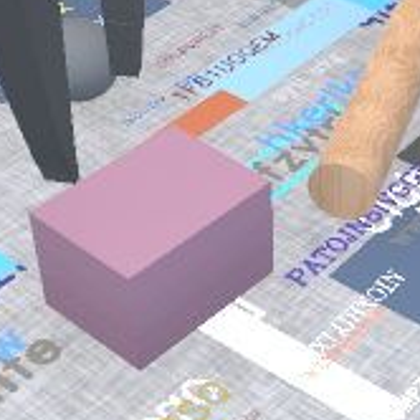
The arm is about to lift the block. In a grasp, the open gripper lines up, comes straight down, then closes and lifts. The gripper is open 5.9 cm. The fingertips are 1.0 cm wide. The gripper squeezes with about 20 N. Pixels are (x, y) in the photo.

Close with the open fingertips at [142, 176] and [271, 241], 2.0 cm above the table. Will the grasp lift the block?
Yes.
